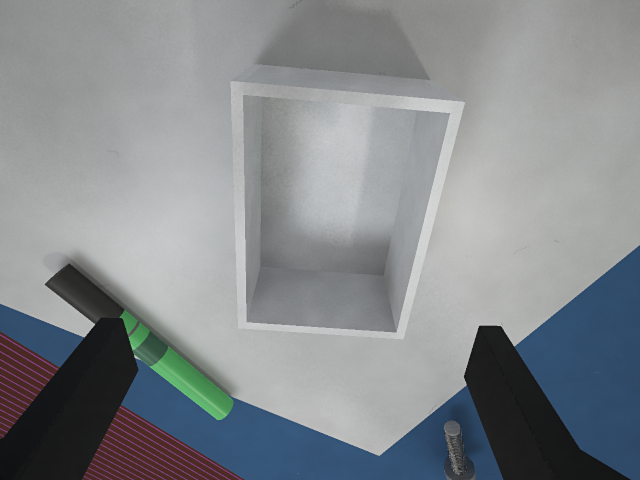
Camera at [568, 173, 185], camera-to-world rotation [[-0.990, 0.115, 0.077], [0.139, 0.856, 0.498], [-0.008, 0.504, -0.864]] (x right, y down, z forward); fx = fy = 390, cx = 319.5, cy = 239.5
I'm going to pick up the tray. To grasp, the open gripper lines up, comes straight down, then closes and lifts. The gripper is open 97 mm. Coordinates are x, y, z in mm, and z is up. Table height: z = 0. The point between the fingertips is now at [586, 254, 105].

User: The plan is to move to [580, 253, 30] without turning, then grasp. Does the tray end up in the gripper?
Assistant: Yes

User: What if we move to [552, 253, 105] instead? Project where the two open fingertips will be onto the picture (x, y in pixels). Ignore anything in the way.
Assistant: [244, 331] and [594, 338]

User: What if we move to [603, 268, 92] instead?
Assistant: [114, 351] and [404, 357]

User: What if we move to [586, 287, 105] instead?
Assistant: [168, 417] and [465, 423]

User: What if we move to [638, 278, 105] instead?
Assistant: [6, 412] and [304, 418]
